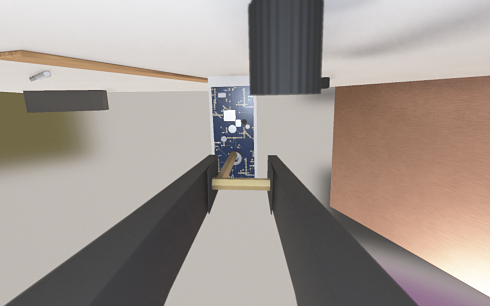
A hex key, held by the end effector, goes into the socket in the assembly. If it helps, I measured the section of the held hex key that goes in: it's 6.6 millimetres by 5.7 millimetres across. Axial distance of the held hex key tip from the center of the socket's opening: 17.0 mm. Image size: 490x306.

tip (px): (233, 154)
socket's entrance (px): (235, 158)
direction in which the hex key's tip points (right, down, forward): [0.04, -0.17, 0.98]
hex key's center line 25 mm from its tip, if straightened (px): (231, 162)
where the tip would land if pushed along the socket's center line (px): (235, 150)

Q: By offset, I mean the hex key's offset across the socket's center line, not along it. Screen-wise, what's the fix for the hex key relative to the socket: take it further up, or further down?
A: Take it further down on the screen.

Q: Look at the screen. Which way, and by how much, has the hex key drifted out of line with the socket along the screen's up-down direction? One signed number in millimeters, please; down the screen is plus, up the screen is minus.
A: -7.5 mm

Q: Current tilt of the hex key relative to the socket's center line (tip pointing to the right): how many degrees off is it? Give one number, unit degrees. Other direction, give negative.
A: 1

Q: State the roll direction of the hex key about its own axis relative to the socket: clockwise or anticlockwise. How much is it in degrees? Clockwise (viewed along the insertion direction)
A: Can't tell exactly from this view: probably between 27 degrees clockwise and 7 degrees anticlockwise. I'd look again from closer, or from another side.
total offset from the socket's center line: 7.5 mm
